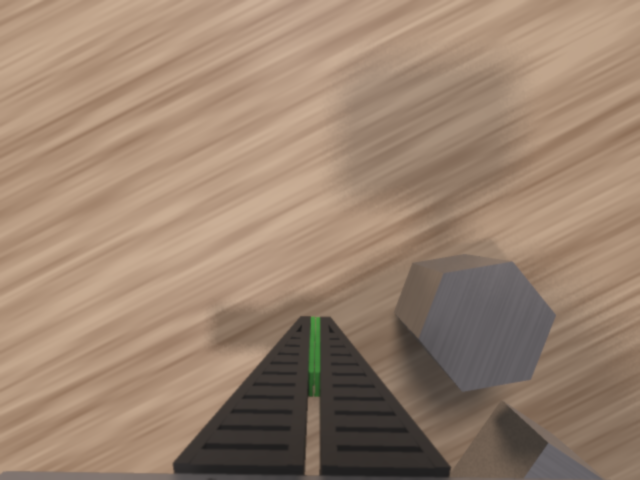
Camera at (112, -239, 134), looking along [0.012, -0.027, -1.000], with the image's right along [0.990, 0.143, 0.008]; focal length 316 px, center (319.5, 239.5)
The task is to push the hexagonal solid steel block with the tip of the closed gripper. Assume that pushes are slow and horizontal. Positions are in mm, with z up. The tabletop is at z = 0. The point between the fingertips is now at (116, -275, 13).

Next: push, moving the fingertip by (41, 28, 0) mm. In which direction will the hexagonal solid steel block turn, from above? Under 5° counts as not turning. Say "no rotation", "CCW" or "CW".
CW

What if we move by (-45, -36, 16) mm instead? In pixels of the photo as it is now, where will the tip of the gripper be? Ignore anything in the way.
(166, 427)

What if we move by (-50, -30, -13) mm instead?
(190, 370)

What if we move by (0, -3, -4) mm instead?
(314, 330)
